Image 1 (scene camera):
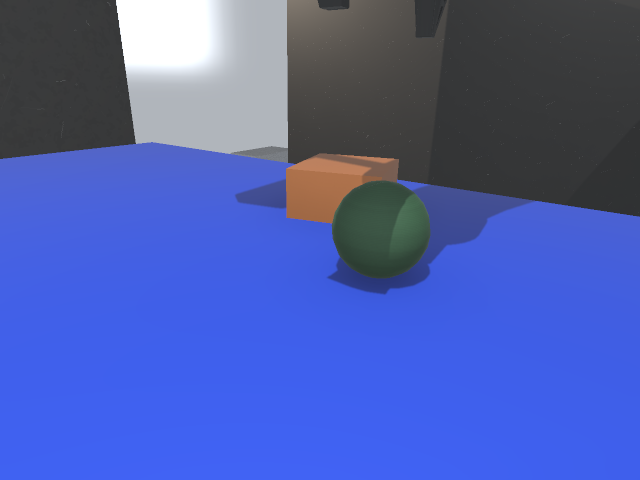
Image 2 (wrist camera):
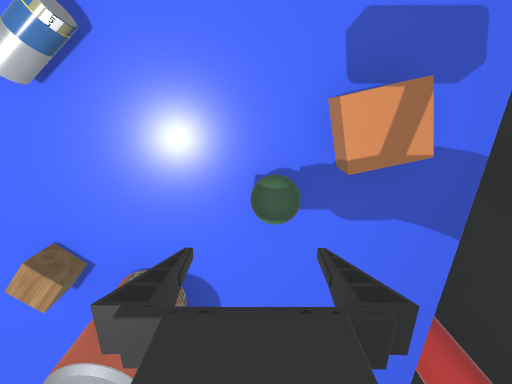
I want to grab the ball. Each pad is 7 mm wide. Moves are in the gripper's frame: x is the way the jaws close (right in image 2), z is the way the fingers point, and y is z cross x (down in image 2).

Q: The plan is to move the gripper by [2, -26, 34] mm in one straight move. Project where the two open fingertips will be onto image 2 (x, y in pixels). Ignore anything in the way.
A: [205, 191] and [311, 192]

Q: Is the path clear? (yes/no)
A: yes

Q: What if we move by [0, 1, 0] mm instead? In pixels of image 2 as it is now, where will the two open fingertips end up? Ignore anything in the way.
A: [193, 254] and [316, 255]

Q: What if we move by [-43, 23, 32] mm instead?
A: [146, 256] and [244, 257]

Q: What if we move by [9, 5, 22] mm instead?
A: [214, 241] and [322, 241]

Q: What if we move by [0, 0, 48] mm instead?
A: [208, 218] and [302, 218]

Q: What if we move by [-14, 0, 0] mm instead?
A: [168, 252] and [292, 252]

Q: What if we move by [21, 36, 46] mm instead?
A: [237, 260] and [326, 261]

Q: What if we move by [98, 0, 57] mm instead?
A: [333, 214] and [423, 214]

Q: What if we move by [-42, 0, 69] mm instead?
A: [162, 208] and [247, 208]
